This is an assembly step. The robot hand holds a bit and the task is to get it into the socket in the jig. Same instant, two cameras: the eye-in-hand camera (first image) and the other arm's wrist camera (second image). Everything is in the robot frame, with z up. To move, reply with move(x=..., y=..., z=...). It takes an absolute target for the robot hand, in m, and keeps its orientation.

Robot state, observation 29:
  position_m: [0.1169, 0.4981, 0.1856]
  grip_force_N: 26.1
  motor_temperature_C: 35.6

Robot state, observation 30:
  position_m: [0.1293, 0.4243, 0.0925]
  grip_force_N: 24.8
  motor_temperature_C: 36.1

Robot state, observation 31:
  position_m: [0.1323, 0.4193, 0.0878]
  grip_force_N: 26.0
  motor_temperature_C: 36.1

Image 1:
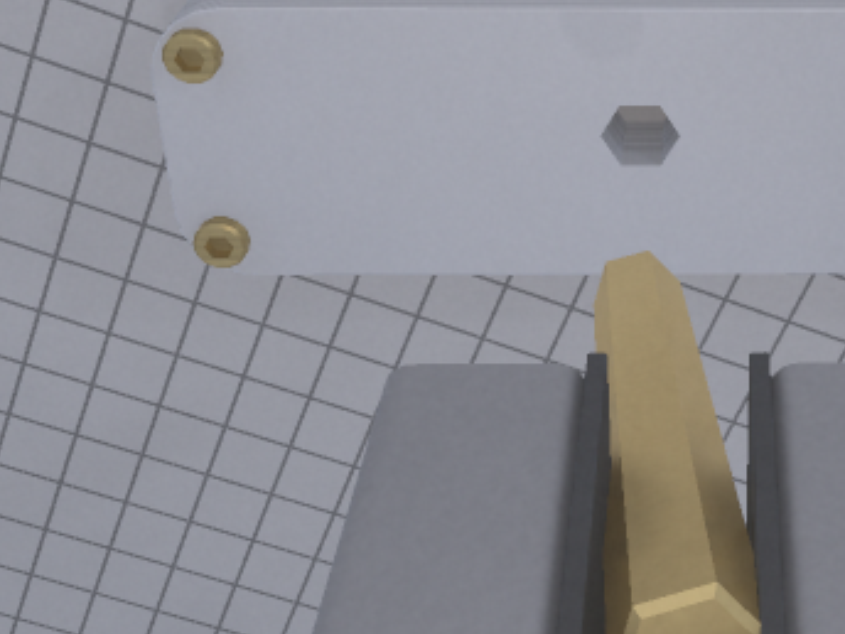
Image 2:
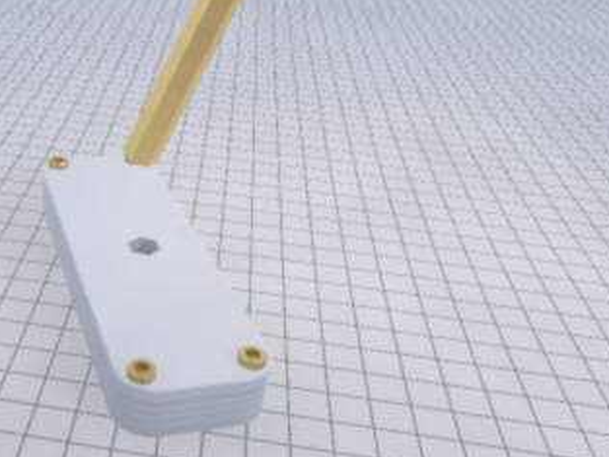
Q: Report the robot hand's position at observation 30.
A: [0.1293, 0.4243, 0.0925]
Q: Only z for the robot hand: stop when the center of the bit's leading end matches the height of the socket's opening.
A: move(x=0.1323, y=0.4193, z=0.0615)
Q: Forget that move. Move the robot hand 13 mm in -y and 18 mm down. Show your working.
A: Now at [0.1323, 0.4193, 0.0878]
Move by [0.0000, -0.0130, -0.0180]
x: 0.1323 + 0.0000 = 0.1323
y: 0.4193 - 0.0130 = 0.4063
z: 0.0878 - 0.0180 = 0.0698
Final answer: move(x=0.1323, y=0.4063, z=0.0698)
